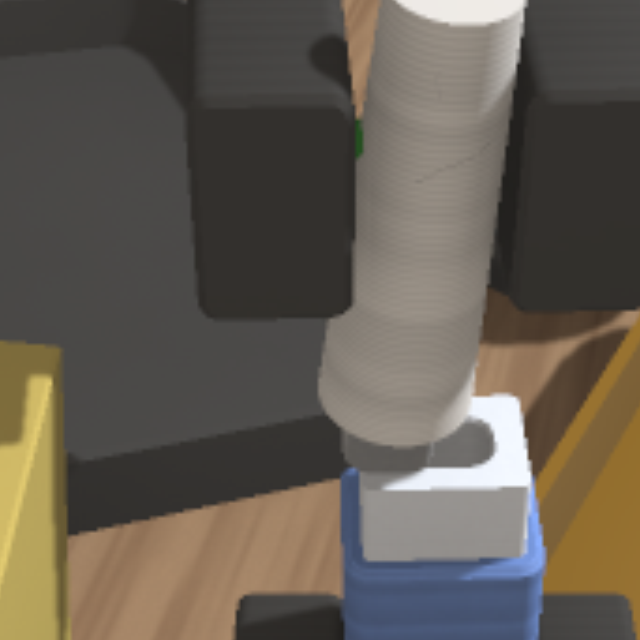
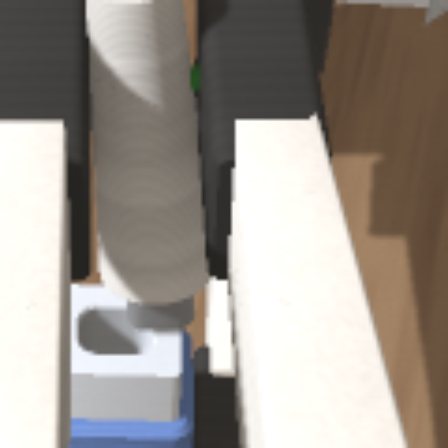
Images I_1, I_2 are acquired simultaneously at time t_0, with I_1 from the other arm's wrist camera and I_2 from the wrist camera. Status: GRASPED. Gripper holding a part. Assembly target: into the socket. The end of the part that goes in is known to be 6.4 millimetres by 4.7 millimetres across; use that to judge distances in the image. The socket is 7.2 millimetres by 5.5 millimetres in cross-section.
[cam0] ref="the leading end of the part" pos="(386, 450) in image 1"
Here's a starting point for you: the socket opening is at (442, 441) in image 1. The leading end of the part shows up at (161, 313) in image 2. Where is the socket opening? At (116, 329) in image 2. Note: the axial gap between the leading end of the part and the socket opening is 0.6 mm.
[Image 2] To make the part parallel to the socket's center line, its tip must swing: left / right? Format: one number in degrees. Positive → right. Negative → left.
-6
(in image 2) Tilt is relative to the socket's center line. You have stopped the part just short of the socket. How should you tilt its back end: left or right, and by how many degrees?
Right, 6°
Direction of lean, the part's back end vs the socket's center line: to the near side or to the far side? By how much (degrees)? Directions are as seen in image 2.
far side, 7°
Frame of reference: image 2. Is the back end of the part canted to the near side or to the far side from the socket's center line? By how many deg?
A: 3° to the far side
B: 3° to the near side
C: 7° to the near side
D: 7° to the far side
D
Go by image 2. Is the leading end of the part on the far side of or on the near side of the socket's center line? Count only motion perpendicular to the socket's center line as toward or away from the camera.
far side
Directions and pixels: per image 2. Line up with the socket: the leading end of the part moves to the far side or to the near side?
near side
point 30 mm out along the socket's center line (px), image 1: (454, 64)
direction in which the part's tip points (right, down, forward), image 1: [-0.11, 0.61, 0.79]
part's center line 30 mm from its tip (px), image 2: (139, 56)
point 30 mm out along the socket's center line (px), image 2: (121, 102)
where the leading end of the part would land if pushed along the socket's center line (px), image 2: (161, 317)
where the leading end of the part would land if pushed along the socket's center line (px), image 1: (386, 456)
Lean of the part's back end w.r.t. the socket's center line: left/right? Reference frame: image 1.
right
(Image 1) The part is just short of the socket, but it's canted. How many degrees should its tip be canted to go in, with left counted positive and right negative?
-6°
